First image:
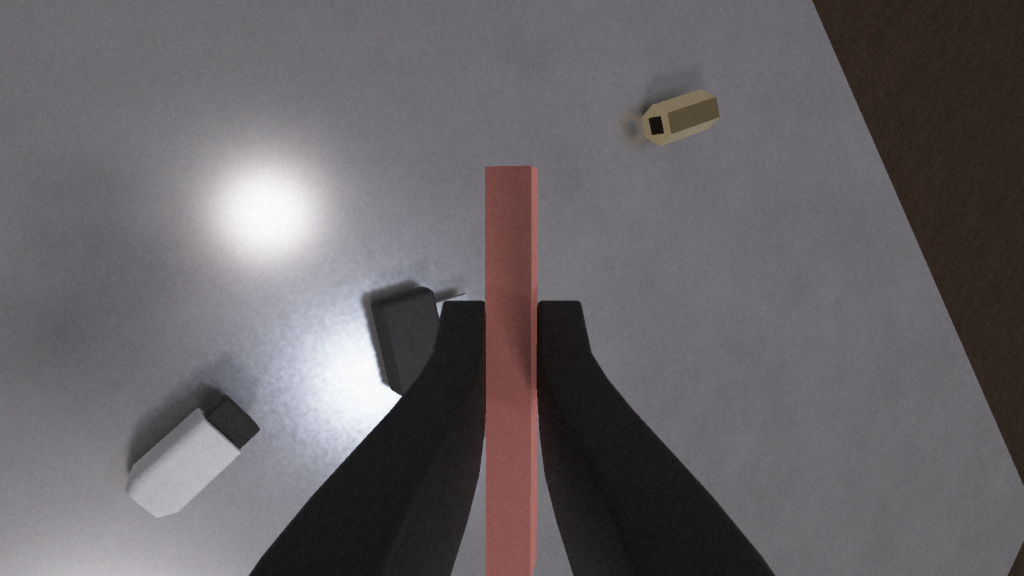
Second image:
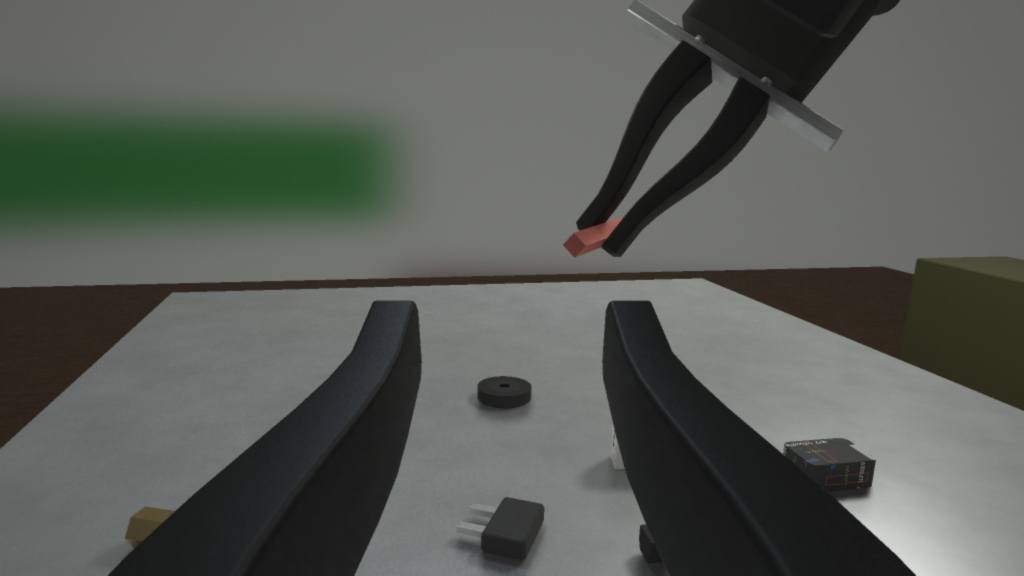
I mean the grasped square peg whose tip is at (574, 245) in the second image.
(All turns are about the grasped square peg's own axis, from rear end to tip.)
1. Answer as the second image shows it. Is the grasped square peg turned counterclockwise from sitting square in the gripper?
No
